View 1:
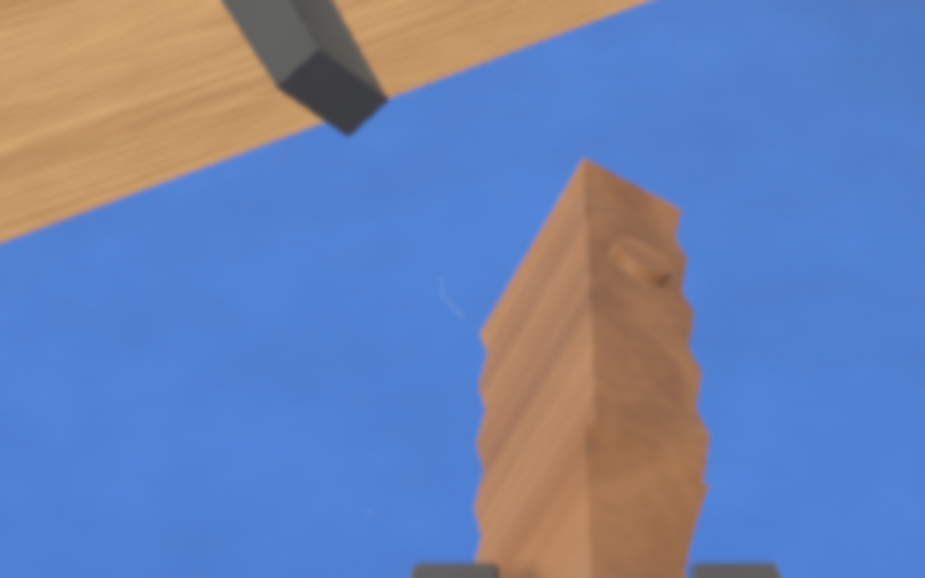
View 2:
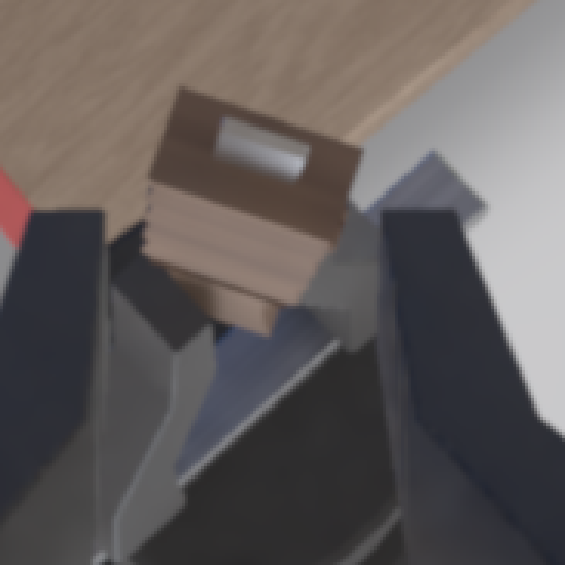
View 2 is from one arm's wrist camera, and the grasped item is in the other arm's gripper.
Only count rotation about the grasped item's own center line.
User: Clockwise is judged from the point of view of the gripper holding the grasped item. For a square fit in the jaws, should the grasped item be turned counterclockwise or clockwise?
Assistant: counterclockwise
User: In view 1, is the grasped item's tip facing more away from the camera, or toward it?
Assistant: away
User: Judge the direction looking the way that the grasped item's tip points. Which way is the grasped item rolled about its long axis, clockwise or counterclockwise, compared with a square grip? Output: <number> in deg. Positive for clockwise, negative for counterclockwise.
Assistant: 29
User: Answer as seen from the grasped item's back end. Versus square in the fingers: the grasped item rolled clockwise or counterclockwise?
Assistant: clockwise
